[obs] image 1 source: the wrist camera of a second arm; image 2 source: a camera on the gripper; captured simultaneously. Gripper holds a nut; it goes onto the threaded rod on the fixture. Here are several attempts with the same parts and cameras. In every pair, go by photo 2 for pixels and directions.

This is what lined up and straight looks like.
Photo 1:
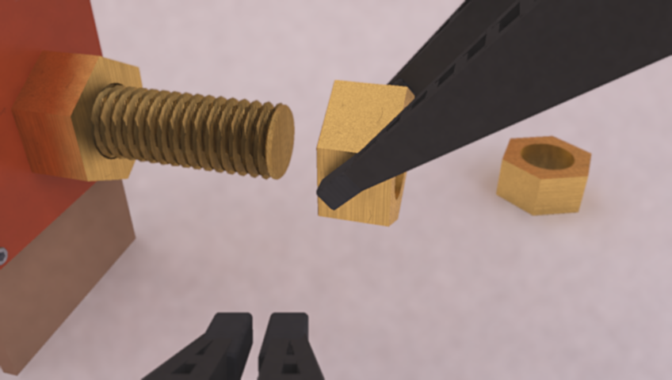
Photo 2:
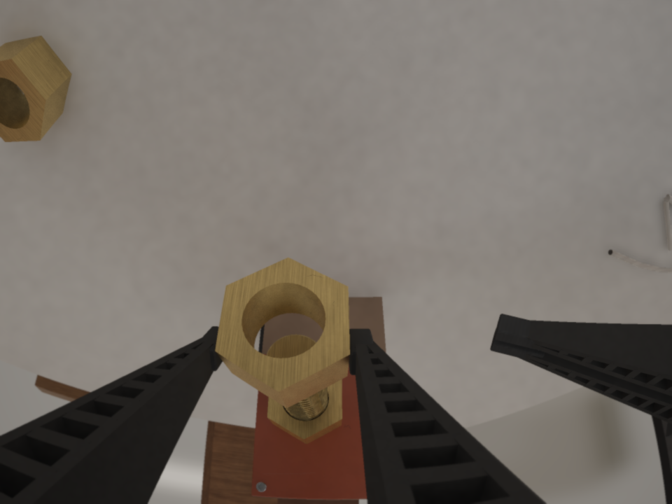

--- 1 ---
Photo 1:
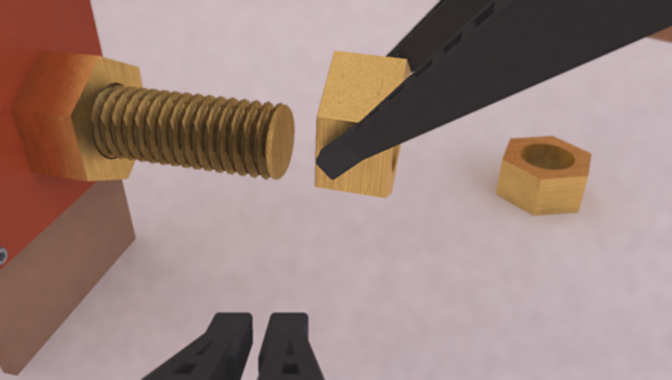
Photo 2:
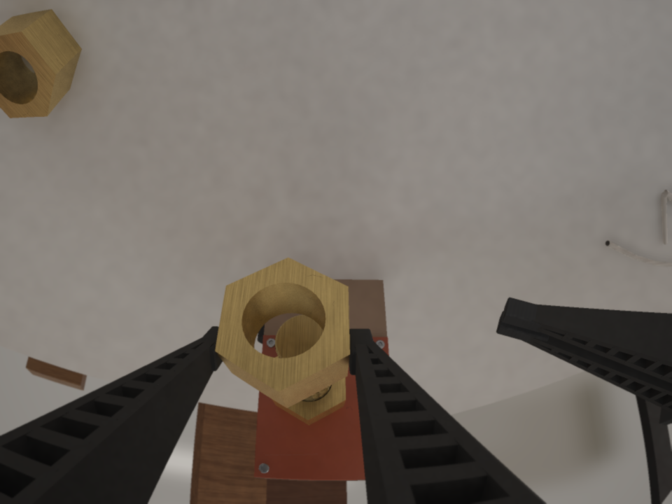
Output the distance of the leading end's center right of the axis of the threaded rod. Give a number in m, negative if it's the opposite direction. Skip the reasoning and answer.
-0.0054

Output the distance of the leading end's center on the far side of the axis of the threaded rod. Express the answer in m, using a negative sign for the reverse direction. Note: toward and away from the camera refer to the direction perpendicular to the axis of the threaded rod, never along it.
-0.0059
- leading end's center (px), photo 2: (290, 345)
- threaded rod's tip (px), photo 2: (304, 341)
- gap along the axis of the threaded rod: 0.0138 m

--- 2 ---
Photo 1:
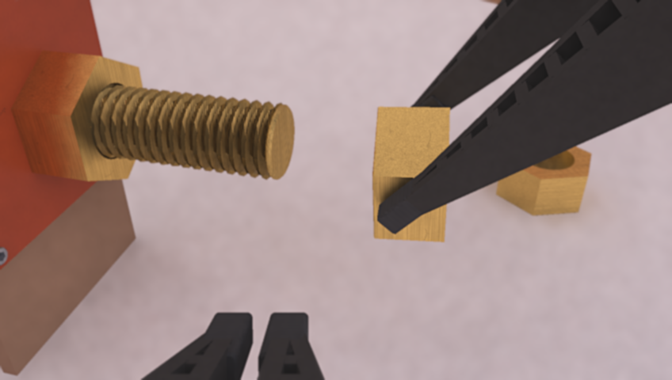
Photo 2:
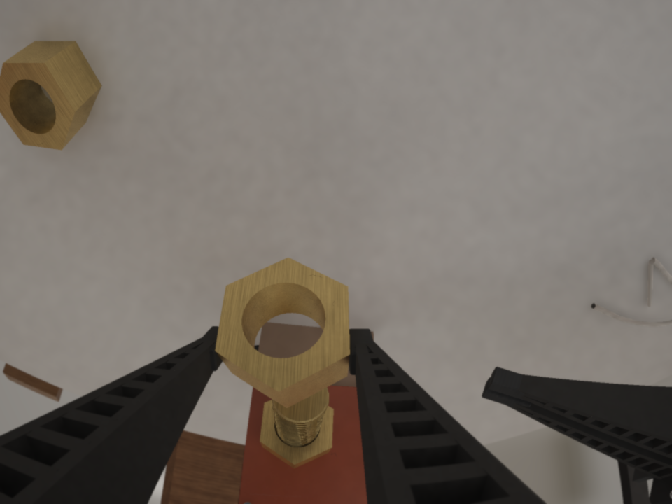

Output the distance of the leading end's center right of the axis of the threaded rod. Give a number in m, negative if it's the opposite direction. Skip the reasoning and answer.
-0.0046

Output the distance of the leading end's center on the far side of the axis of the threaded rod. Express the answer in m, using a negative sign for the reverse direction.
+0.0088
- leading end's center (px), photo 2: (290, 345)
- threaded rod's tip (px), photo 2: (300, 395)
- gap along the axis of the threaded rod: 0.0288 m

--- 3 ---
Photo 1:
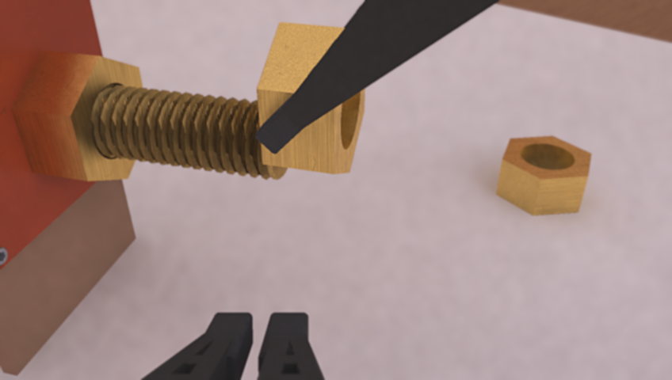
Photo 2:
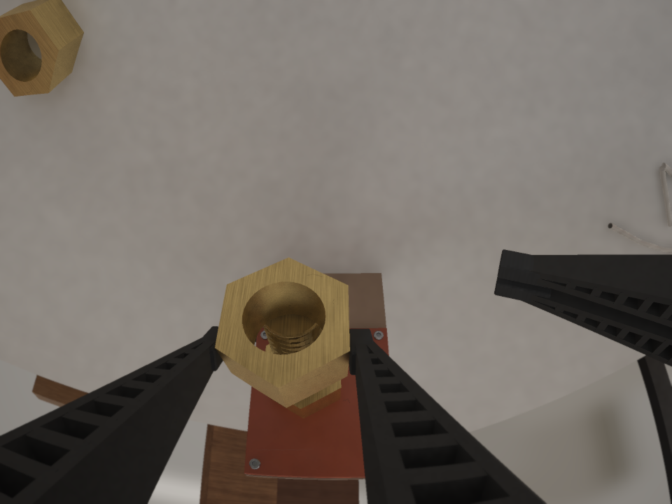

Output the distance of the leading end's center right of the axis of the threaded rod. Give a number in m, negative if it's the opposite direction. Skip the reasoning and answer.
-0.0029

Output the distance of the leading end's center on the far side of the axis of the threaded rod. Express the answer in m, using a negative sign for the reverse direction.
-0.0151
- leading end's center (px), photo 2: (290, 345)
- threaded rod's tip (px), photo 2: (290, 308)
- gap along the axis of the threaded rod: 0.0007 m
